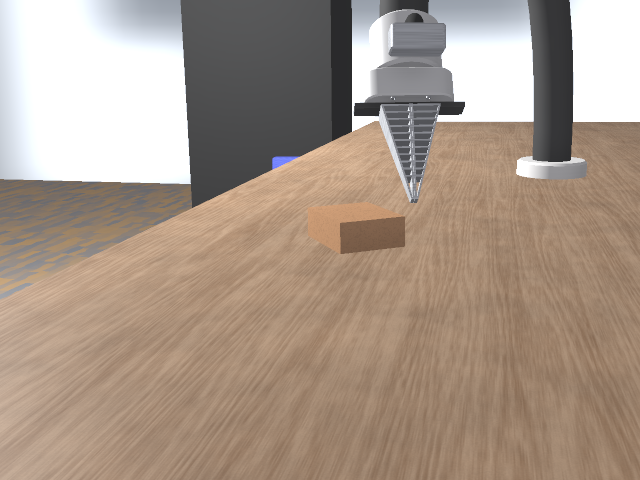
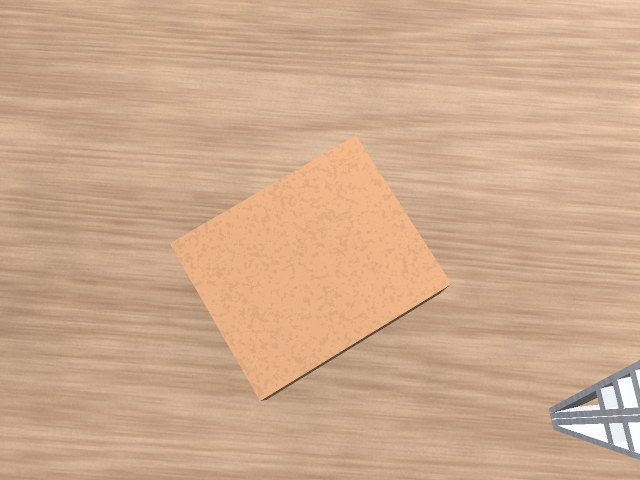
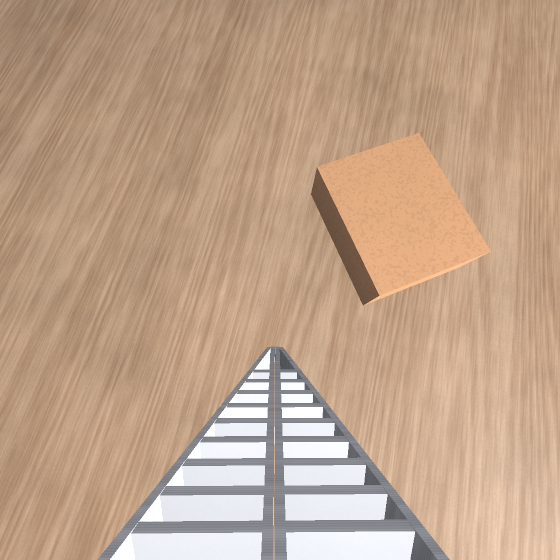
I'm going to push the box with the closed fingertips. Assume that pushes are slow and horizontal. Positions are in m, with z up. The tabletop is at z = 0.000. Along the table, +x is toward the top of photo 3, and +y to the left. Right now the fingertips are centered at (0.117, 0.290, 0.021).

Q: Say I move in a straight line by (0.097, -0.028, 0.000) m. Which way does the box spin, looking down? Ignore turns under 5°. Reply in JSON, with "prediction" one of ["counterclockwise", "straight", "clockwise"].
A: {"prediction": "clockwise"}

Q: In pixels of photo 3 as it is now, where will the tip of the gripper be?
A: (330, 166)

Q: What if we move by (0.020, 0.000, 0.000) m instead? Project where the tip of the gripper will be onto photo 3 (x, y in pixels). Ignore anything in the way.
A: (275, 313)

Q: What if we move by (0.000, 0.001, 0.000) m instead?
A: (273, 357)

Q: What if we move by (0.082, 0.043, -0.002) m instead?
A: (192, 192)

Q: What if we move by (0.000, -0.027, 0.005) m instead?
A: (338, 357)

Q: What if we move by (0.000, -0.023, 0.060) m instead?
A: (369, 356)
